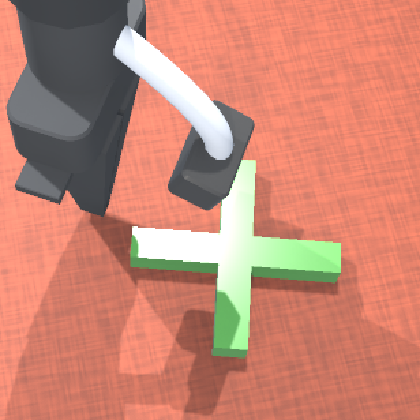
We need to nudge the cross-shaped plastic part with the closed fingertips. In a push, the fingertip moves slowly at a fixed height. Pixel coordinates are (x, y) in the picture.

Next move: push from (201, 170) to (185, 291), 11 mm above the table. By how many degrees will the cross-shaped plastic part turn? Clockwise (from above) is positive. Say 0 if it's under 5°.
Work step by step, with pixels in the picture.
In the picture, it goes mostly down.
The center of mass is at (234, 255).
The push's line passes left of the center of mass.
Pushing down, left of the center of mass, turns it counterclockwise.
Answer: -36
